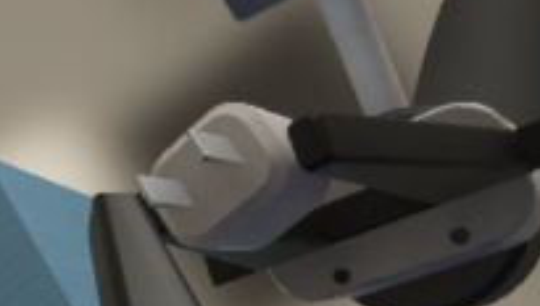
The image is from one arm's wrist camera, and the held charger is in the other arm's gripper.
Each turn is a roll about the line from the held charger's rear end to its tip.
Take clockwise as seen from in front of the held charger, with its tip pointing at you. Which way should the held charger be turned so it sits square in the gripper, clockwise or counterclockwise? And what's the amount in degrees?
clockwise, 17°

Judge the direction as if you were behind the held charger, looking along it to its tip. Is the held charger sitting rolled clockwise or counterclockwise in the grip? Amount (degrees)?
clockwise, 17°

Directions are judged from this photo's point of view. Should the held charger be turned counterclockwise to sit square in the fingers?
no

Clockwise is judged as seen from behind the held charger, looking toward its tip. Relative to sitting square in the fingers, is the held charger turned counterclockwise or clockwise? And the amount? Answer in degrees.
clockwise, 17°
